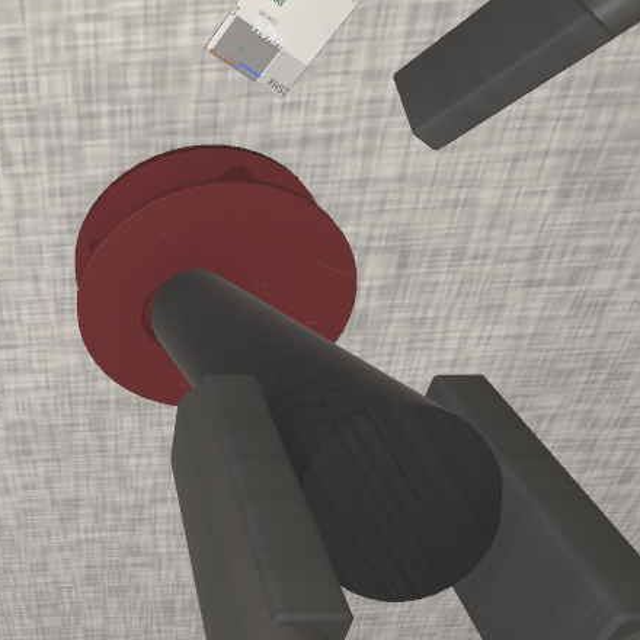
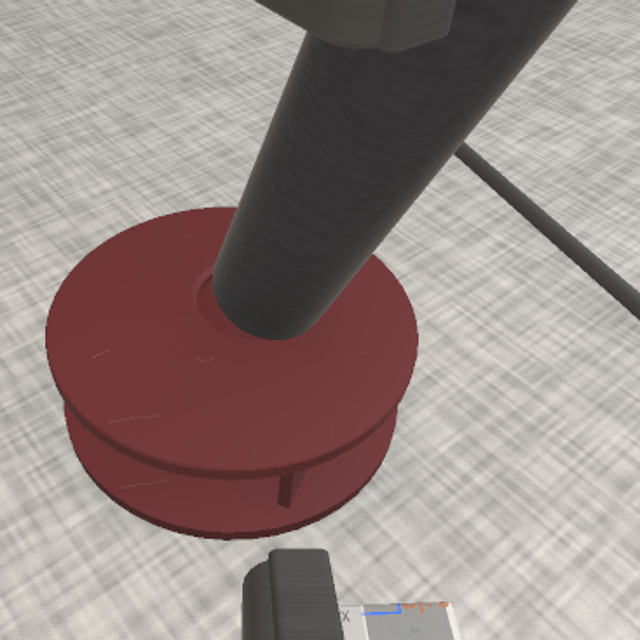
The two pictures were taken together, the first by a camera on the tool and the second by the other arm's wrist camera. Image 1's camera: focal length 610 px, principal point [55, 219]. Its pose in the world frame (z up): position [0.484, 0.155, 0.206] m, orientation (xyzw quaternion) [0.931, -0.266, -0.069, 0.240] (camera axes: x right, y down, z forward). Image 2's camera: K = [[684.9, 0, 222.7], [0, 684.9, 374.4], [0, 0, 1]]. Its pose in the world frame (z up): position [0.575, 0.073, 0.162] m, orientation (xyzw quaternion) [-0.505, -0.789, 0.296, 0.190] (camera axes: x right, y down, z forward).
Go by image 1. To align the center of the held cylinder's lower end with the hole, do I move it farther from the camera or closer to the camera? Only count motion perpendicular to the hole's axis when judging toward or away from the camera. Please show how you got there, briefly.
Image 1: tip at [195, 314], hole at [188, 314]
Image 2: tip at [270, 285], hole at [253, 295]
Let g be the gap along the axis, d the offset away from image 1's camera, and s the offset to the right in image 1
s ≈ 2.1 mm
In image 1 it looks 0.4 mm out along the axis: 0.63 g + 0.77 d - 0.01 s = 0.4
In image 2 it looks 3.9 mm across the axis (right is positive): -0.83 d - 0.55 s = 3.9
Solving: g = 8.1 mm, d = -6.1 mm
=> farther
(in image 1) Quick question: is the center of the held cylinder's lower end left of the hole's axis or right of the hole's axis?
right
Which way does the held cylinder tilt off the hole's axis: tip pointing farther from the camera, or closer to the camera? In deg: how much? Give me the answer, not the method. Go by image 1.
22° farther
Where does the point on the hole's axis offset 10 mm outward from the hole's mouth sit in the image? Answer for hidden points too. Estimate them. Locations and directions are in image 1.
[194, 334]
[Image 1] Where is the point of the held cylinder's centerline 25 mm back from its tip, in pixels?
[219, 336]
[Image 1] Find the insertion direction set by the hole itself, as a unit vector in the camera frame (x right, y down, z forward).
[0.00, -0.48, 0.88]
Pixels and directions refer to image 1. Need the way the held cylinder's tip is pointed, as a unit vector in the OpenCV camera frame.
[-0.03, -0.08, 1.00]
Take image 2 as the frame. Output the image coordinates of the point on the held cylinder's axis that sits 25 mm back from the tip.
[302, 230]
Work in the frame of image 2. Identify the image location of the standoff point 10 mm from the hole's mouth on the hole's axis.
[254, 264]
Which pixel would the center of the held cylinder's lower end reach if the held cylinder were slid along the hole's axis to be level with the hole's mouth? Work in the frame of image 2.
[268, 310]
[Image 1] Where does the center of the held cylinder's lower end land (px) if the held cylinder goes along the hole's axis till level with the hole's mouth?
[190, 298]
